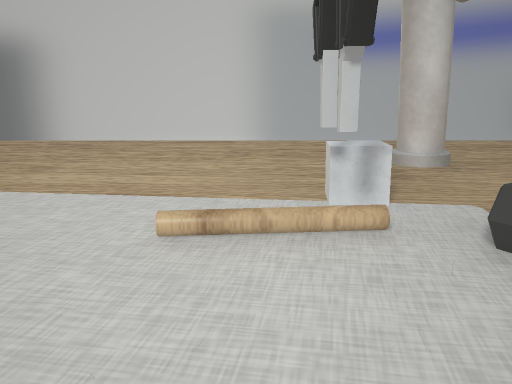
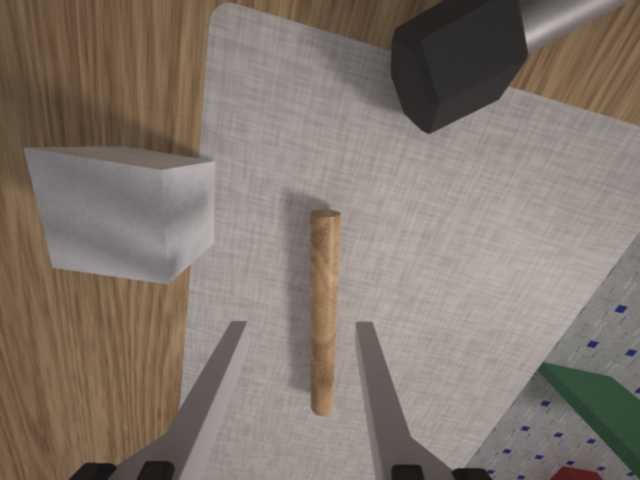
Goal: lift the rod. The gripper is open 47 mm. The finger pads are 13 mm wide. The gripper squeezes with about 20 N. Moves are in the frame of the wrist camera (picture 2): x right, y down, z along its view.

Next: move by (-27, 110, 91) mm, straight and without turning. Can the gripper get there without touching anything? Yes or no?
Yes
